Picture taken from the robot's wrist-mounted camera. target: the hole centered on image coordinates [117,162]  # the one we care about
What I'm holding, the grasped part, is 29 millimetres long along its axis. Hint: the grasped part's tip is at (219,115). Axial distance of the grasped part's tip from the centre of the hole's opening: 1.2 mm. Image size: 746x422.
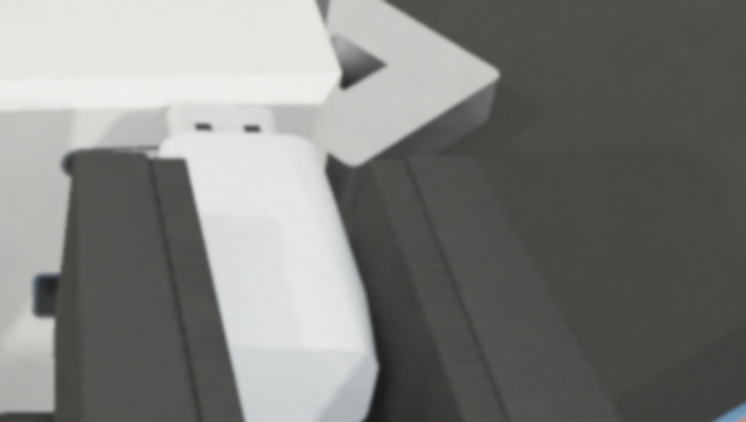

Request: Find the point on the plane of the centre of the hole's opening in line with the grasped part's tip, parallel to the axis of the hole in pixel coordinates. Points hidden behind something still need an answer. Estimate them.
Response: (216,105)
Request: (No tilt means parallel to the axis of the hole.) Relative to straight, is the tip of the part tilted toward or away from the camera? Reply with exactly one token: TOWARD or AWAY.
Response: AWAY
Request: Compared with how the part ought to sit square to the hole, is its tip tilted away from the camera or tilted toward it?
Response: Away from the camera
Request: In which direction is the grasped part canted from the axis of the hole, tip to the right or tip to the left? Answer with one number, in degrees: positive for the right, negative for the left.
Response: 0.5
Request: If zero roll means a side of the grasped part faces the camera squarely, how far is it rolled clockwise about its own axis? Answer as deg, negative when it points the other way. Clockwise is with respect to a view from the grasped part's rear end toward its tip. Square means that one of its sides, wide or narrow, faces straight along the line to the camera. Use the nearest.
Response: 18.3
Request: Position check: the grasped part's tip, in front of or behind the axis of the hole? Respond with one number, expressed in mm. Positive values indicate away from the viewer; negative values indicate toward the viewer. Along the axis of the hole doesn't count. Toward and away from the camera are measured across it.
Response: -4
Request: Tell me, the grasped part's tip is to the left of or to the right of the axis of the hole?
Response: right
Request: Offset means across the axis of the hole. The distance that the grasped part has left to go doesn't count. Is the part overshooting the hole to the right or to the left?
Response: right
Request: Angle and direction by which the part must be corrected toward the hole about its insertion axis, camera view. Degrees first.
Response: 2.8° counterclockwise
